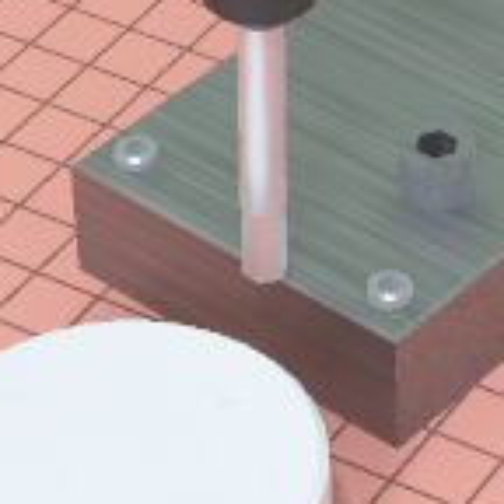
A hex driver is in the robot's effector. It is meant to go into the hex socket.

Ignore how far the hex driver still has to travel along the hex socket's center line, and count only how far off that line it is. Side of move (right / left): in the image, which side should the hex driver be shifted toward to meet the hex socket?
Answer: Right
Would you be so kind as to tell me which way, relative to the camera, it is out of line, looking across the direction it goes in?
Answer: Toward the camera
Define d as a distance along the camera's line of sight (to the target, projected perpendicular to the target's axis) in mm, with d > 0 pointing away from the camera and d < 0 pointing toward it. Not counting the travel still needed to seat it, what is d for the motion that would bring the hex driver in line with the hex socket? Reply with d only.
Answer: 22.1
